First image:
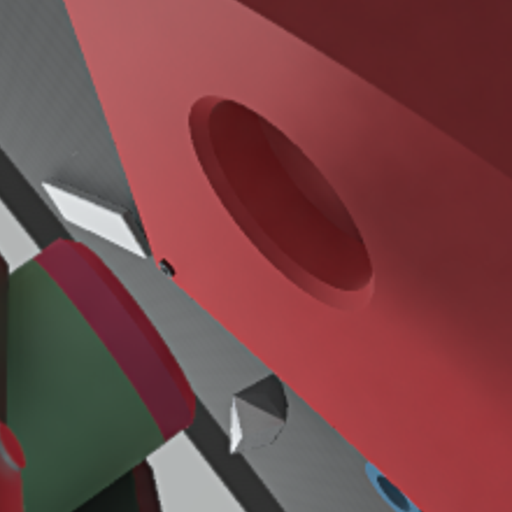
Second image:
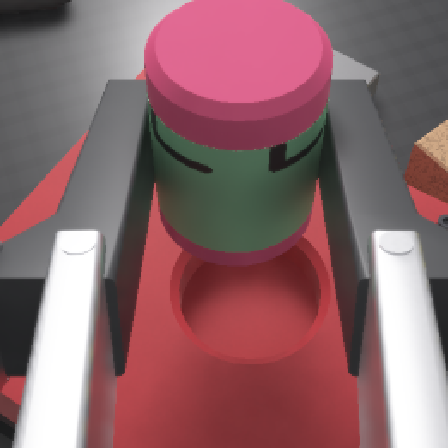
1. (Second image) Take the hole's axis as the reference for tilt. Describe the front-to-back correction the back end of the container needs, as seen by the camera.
Leaning toward the camera
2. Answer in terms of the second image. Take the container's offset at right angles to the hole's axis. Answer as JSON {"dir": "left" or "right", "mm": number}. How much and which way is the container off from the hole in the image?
{"dir": "left", "mm": 3}
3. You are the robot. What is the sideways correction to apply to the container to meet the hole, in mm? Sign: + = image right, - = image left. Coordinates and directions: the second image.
+3 mm
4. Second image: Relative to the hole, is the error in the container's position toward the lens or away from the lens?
Away from the lens
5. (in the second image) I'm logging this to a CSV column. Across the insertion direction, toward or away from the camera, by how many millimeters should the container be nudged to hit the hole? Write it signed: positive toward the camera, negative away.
6
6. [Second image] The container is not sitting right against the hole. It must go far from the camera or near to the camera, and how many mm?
Near to the camera, by 6 mm.
